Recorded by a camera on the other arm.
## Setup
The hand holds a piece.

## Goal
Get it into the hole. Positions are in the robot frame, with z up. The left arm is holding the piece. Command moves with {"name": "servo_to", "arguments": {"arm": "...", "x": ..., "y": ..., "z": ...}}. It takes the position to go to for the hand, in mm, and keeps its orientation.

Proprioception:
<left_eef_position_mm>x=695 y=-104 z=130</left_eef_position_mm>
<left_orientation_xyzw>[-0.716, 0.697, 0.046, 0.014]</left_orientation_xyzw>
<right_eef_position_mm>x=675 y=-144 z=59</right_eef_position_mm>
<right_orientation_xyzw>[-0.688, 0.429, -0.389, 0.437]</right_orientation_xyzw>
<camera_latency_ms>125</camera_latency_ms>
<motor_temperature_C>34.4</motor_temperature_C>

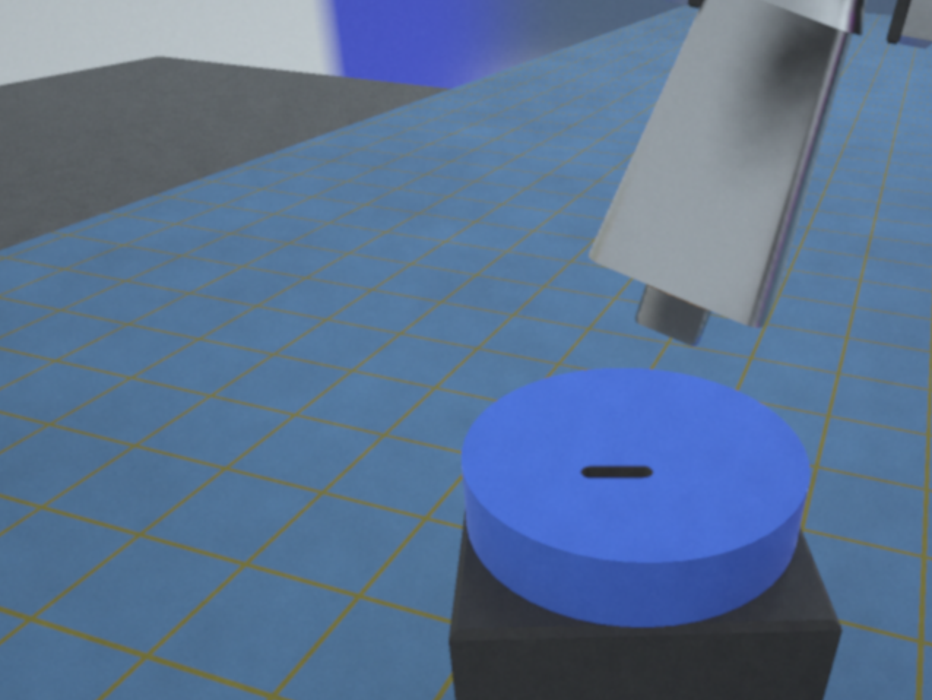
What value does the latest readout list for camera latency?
125 ms
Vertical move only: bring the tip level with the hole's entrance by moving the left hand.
{"name": "servo_to", "arguments": {"arm": "left", "x": 695, "y": -104, "z": 109}}
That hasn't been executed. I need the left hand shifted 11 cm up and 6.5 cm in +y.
{"name": "servo_to", "arguments": {"arm": "left", "x": 695, "y": -39, "z": 240}}
